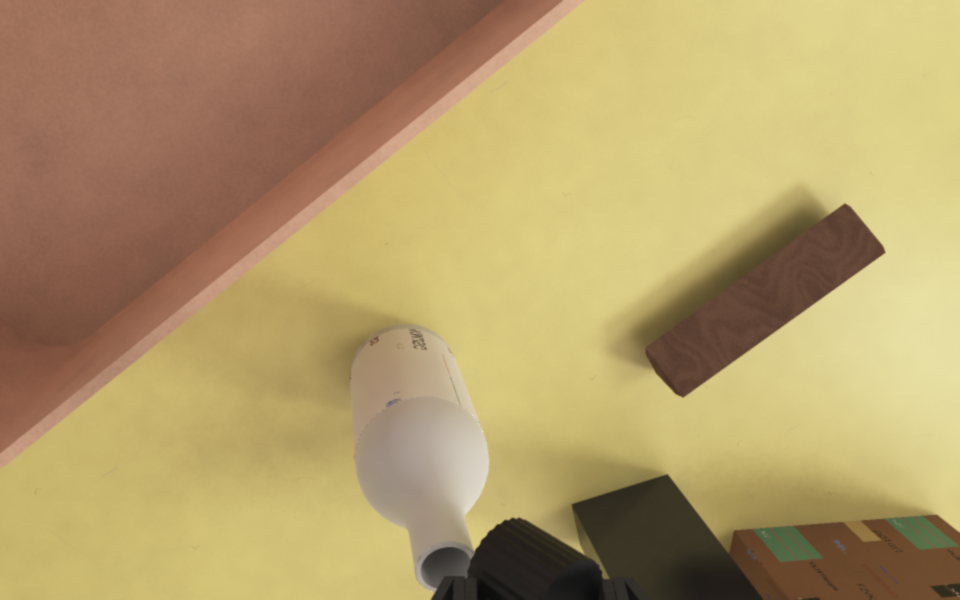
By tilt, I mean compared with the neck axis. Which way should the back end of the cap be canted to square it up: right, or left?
It should be canted left.
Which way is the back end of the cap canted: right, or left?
It's canted right.
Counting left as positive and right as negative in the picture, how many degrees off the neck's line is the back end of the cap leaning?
-31°
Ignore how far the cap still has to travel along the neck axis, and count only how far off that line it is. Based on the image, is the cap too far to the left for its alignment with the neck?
No
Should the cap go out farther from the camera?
Yes
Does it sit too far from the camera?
No.
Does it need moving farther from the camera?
Yes.
